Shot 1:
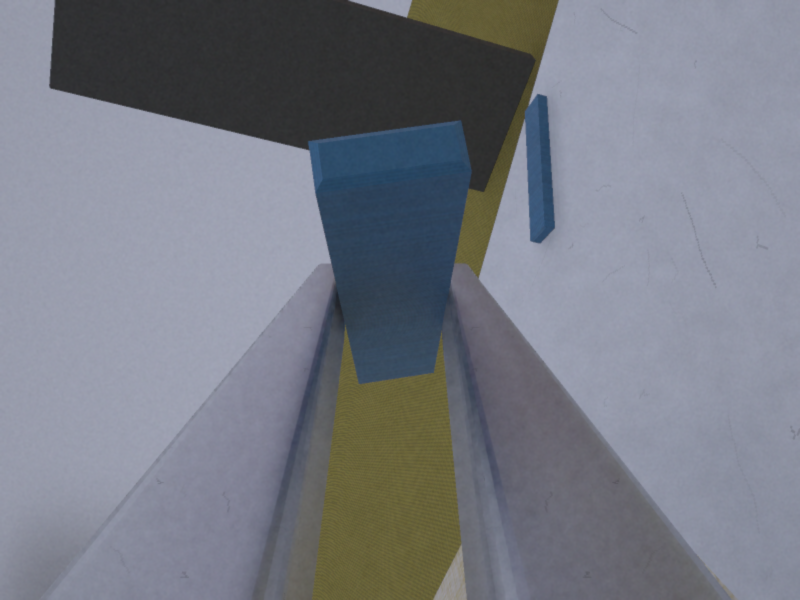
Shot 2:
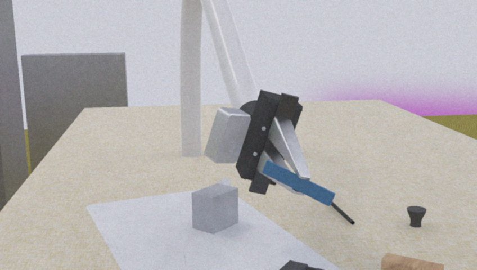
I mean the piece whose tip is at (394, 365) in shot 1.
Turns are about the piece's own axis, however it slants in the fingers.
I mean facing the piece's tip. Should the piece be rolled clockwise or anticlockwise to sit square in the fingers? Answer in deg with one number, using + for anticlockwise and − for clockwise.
8.9
